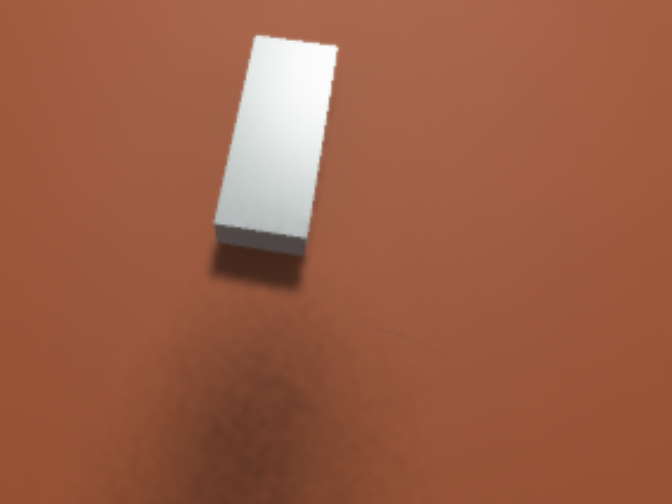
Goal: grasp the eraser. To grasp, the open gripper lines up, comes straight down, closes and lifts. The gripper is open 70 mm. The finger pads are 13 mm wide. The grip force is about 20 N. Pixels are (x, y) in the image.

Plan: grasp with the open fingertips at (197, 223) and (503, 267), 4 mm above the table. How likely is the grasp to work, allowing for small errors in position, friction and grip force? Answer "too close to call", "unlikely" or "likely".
too close to call
